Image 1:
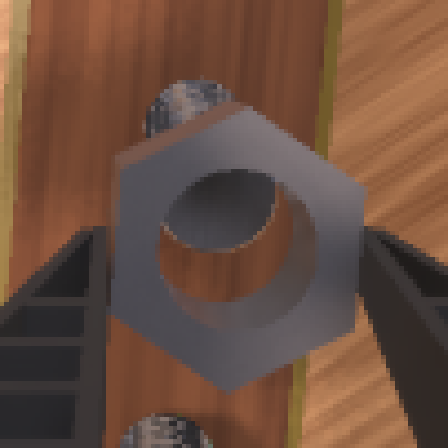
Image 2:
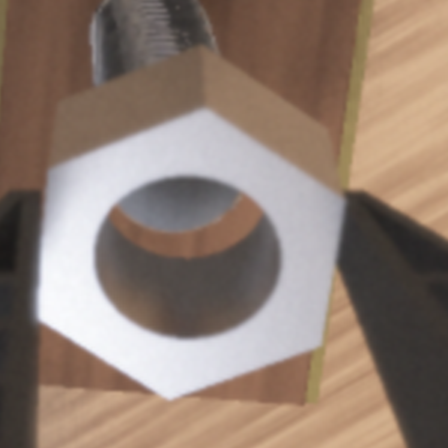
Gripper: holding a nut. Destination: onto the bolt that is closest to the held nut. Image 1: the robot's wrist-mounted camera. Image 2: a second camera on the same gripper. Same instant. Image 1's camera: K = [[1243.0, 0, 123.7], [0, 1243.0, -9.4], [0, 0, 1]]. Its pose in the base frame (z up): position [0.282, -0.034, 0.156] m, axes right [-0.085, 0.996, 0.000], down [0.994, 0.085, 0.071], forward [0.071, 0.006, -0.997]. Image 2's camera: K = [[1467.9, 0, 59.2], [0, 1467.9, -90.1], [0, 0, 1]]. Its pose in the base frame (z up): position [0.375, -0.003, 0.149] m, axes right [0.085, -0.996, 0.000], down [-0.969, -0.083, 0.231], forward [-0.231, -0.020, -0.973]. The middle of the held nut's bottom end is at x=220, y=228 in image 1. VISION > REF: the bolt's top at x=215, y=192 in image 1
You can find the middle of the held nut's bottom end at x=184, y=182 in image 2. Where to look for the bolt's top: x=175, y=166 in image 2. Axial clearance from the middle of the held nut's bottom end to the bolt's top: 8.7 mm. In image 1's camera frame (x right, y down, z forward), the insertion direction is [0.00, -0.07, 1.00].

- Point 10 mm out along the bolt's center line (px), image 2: x=183, y=208
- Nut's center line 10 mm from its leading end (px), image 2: x=185, y=237
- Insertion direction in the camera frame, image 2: [0.00, -0.23, 0.97]
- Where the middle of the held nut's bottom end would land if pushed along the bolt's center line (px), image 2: x=177, y=147
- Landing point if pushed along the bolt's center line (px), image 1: x=214, y=209

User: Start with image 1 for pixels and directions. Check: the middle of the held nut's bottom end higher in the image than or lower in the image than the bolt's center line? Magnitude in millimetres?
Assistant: 2 mm lower

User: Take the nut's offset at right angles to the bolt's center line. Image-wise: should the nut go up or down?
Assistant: Up

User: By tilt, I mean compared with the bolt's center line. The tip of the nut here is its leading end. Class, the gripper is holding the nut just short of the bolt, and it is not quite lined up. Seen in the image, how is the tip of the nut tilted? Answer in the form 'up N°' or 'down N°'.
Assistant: down 5°

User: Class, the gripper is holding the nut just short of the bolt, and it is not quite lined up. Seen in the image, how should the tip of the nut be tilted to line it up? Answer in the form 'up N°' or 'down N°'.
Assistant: up 5°

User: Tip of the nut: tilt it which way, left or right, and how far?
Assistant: 4° to the right

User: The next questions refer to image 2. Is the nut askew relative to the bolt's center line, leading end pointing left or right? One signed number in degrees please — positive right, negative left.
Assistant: +5

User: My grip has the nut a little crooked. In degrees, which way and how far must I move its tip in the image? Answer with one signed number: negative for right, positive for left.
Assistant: 5°
